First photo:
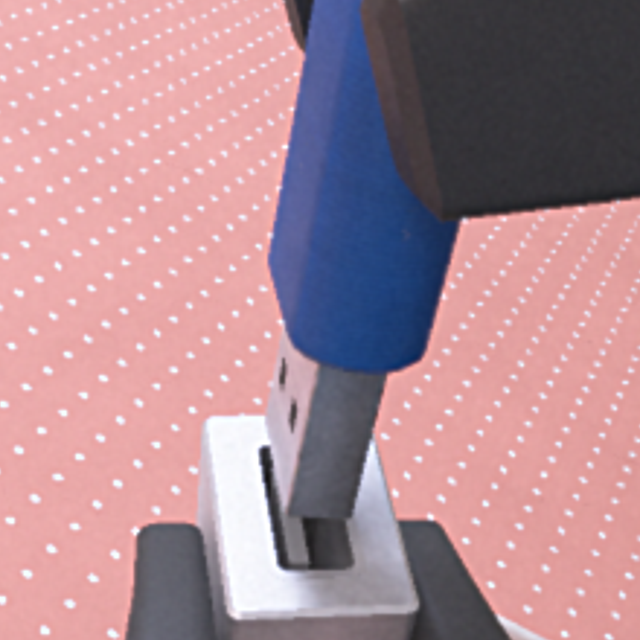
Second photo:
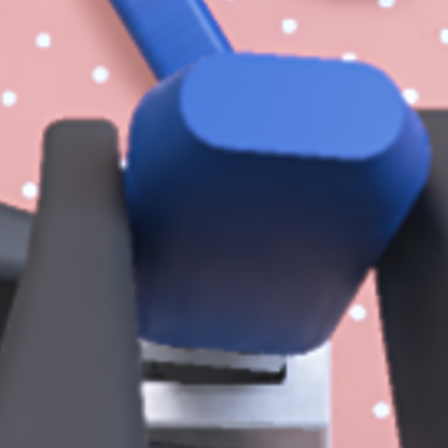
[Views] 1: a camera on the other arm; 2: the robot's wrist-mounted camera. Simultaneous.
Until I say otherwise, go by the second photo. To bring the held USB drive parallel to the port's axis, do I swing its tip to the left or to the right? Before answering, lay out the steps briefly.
Tip at [212, 340]
30 mm back along its center line: [251, 222]
If it were straight, that would be at [181, 175]
The difference has a component of 60.2 px to the right
At about 14.78 px/mm, that's 60.2 / 14.78 = 4.1 mm
Its back end leans asin(4.1 / 30) = 8° that way, so its tip points to the left
So: Right

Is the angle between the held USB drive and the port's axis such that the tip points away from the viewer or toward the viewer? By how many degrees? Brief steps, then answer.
Tip at [212, 340]
30 mm back along its center line: [251, 222]
If it were straight, that would be at [181, 175]
The difference has a component of 56.4 px toward the viewer
At about 13.06 px/mm, that's 56.4 / 13.06 = 4.3 mm
Its back end leans asin(4.3 / 30) = 8° that way, so its tip points away from the viewer
So: Away, 8°

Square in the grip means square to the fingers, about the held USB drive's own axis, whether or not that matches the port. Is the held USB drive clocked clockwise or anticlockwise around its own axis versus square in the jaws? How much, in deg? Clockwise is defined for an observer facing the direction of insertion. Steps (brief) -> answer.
Across its tip, its midline runs from [142, 334] to [282, 347]
Square in the fingers, that would run from [142, 342] to [282, 339]
So it's rolled about 7° clockwise
So: Clockwise, 7°

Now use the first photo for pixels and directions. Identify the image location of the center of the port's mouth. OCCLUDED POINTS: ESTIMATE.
[304, 504]

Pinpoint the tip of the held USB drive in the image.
[305, 469]

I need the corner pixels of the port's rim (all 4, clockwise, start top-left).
[256, 445], [327, 443], [356, 569], [278, 572]

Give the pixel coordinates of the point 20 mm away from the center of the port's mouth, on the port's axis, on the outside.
[337, 260]

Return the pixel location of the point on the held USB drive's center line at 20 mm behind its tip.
[368, 186]

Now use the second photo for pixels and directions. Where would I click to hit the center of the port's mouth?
[212, 356]

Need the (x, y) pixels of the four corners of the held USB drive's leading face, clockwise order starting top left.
[144, 309], [283, 321], [281, 372], [140, 360]

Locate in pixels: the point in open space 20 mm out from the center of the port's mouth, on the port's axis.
[193, 258]

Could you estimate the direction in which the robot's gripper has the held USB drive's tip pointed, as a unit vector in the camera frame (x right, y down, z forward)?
[0.04, 0.31, 0.95]

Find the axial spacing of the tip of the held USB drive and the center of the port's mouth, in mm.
3.1 mm

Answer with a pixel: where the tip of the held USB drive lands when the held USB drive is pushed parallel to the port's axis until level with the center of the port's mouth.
[214, 354]

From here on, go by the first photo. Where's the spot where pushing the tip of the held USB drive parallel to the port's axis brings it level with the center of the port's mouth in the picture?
[301, 502]

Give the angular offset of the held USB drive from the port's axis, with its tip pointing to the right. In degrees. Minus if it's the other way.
-4

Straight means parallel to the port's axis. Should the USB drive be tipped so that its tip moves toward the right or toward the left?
Its tip should move toward the right.
